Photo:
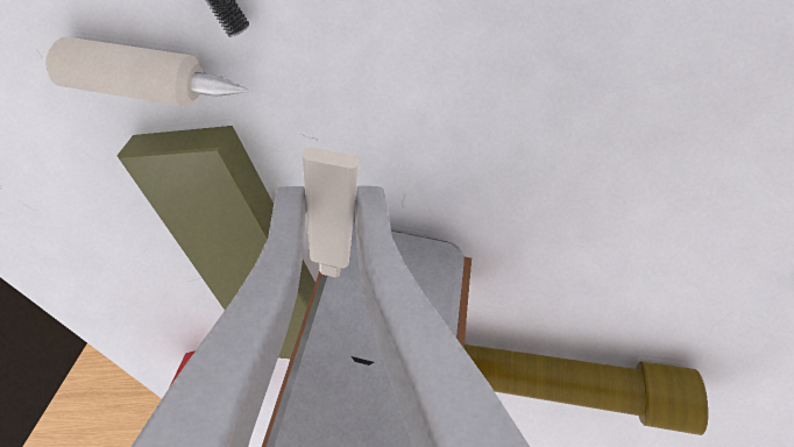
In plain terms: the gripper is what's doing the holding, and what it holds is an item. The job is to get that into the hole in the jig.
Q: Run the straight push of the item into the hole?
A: Not yet. Swing the item's tail end 2.6° toward the viewer, pivoting on its tip. Move the item 7.8 mm to the right and 9.3 mm toward the viewer. Then slide it straight in.
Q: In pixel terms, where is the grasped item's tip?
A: [329, 274]
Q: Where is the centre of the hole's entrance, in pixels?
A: [362, 361]
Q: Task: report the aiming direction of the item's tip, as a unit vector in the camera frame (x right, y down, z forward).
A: [-0.02, 0.80, 0.60]
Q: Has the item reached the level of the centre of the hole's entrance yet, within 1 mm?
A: no
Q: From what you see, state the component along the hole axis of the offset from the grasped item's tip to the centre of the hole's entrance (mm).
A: 19.8 mm
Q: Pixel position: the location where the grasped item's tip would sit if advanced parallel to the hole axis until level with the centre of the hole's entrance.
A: [329, 322]
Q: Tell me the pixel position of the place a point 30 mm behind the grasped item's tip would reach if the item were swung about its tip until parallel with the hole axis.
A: [327, 180]
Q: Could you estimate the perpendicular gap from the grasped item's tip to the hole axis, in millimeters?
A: 12.2 mm
